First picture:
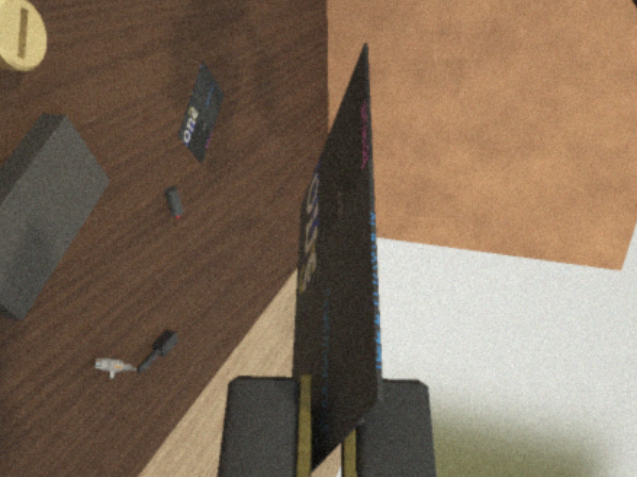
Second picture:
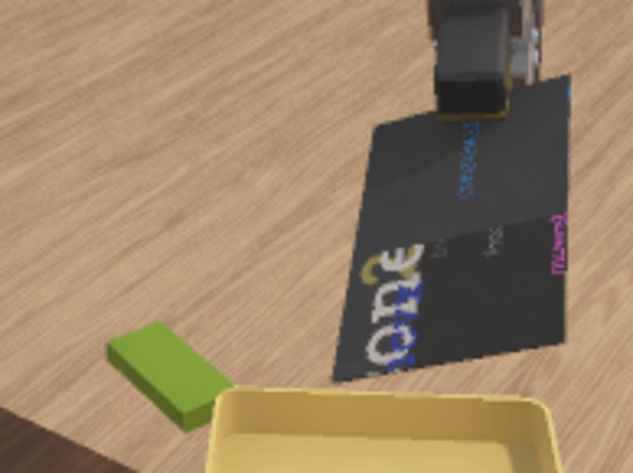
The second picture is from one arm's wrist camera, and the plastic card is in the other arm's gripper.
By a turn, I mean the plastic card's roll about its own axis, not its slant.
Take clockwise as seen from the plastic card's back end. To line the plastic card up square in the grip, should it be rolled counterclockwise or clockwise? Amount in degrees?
counterclockwise, 17°
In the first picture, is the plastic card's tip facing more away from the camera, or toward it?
away
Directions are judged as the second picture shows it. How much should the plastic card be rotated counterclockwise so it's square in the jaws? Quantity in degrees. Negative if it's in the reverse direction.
-17
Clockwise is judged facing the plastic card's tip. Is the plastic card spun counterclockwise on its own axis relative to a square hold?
yes
